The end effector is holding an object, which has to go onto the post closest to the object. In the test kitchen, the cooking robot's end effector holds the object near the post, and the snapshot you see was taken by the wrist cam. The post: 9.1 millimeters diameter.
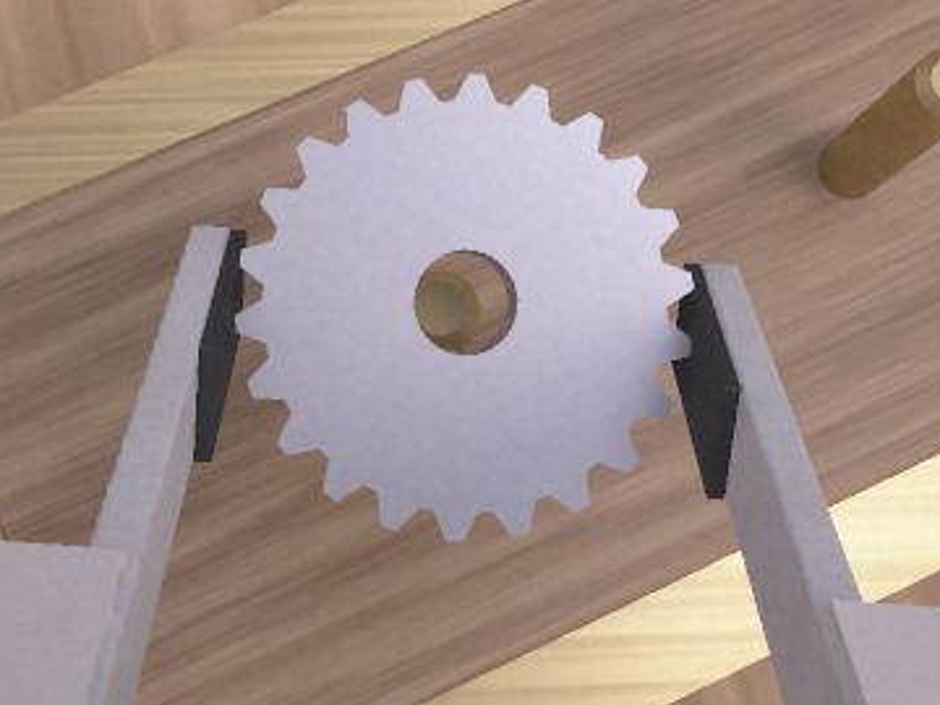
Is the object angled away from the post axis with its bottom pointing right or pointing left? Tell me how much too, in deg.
0°
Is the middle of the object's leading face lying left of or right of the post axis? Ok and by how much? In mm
right, 1.8 mm
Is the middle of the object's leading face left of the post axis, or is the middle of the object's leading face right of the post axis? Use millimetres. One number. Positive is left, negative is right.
-1.8
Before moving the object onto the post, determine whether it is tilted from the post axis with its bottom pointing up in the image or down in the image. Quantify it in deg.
up, 9°
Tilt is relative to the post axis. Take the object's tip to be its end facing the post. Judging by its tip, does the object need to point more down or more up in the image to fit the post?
down
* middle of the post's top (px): (440, 308)
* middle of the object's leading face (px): (459, 302)
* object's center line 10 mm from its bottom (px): (464, 302)
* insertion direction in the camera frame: [-0.04, 0.32, 0.95]
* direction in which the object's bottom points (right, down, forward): [-0.04, 0.18, 0.98]
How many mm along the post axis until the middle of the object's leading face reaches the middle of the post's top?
Unclear when looking along the axis: about 0 to 20 mm. A side view would settle it.
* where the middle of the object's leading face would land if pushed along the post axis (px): (456, 310)
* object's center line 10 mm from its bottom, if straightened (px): (465, 287)
